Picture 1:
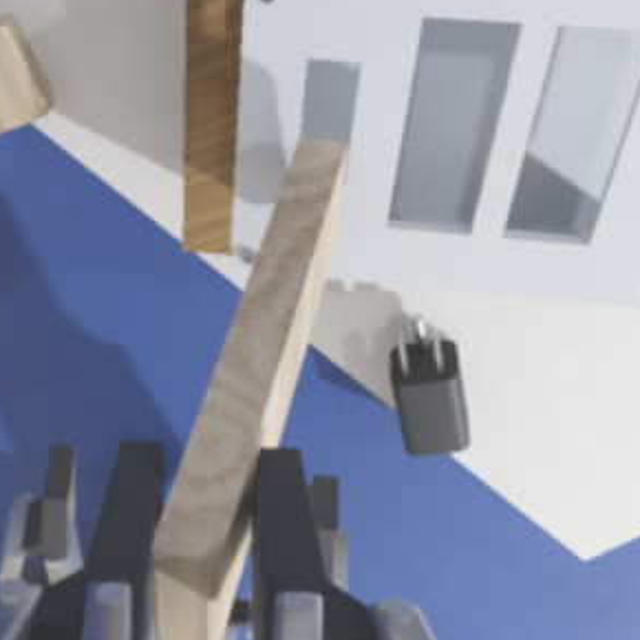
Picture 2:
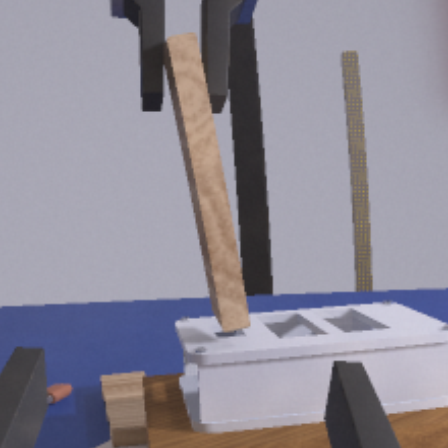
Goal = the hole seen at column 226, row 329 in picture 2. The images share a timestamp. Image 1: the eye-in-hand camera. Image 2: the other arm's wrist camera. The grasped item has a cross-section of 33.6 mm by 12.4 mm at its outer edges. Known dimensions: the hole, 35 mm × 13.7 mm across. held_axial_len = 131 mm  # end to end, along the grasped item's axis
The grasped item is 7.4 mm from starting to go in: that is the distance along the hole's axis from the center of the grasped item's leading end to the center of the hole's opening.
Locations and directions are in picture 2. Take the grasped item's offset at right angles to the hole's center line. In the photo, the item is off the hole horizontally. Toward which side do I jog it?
The left side

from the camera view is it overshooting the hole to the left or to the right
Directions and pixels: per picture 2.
to the right

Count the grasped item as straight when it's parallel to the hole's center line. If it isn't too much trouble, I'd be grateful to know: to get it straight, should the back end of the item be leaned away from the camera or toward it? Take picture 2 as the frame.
Away

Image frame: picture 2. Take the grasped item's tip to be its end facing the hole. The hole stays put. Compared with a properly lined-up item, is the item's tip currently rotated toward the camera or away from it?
The tip is rotated 7° away from the camera.

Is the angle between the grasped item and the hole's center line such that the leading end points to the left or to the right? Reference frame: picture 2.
Right

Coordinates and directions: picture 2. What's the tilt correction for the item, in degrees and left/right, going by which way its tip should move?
6° left

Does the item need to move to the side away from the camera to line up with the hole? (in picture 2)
Yes

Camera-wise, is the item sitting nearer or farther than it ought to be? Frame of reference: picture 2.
nearer

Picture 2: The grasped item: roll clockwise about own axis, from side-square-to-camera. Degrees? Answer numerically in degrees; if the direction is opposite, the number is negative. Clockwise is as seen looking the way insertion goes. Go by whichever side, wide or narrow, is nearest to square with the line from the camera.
-7
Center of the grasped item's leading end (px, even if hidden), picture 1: (319, 191)
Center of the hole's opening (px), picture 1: (326, 124)
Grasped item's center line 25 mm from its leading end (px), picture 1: (299, 250)
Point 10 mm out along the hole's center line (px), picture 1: (324, 143)
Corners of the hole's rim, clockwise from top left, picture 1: (306, 58), (361, 62), (344, 185), (294, 181)
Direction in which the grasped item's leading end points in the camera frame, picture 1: [0.29, -0.72, 0.62]
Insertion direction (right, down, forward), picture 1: [0.17, -0.67, 0.72]
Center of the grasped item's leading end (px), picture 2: (231, 320)
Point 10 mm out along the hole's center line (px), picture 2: (225, 309)
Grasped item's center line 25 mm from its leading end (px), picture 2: (221, 269)
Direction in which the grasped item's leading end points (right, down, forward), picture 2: [0.20, 0.94, 0.29]
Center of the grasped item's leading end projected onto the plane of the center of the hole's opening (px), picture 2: (231, 335)
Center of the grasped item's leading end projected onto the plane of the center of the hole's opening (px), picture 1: (320, 177)
